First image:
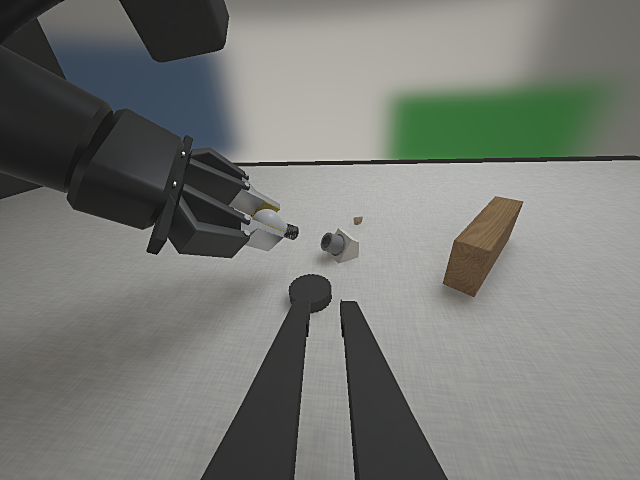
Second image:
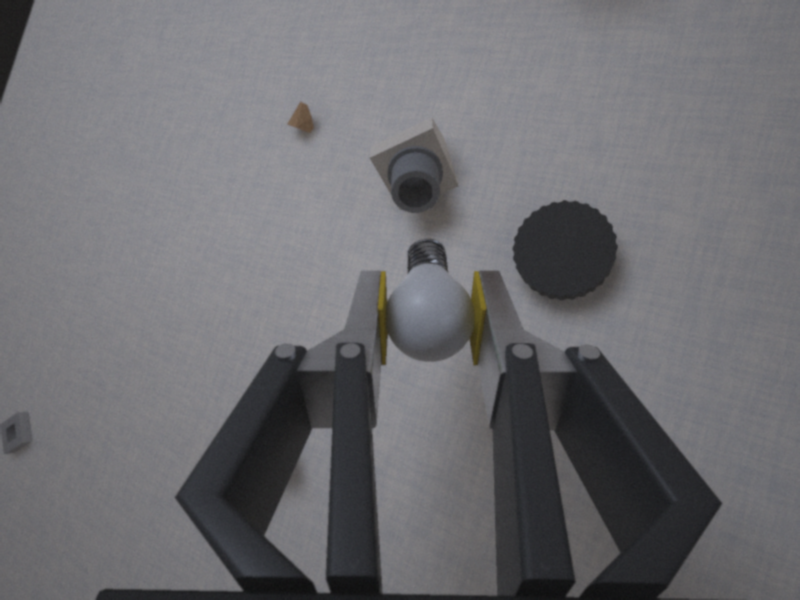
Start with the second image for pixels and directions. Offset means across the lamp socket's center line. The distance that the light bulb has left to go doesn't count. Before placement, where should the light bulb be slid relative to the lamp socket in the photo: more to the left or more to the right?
It should be slid more to the left.

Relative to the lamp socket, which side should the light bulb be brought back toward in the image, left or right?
Left
